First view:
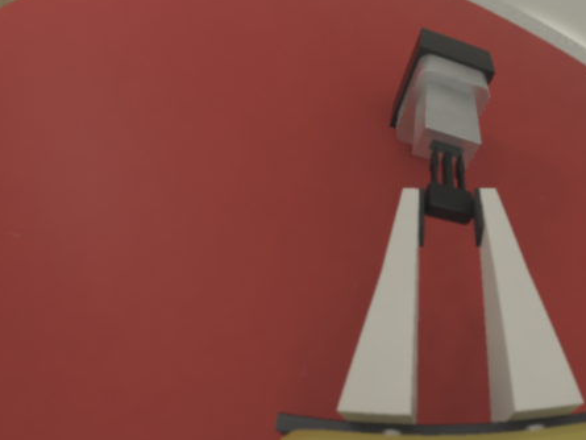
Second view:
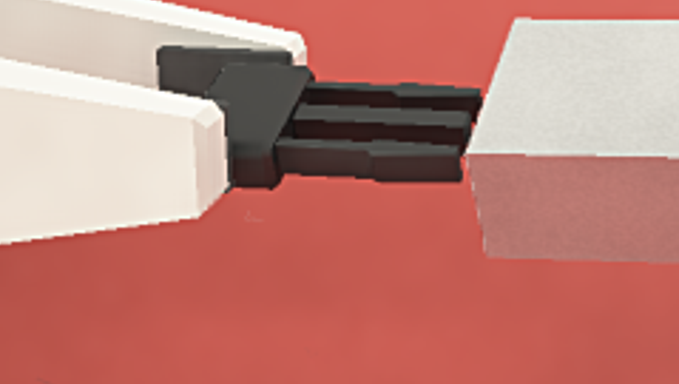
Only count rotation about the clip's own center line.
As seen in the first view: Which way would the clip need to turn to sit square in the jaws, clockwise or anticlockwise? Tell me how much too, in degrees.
19.7° anticlockwise

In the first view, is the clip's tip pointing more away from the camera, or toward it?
away

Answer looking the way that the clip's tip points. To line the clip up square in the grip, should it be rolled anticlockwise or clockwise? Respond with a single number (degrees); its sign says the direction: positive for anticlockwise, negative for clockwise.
19.7

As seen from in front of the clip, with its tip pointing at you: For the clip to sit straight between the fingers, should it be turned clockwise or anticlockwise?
clockwise
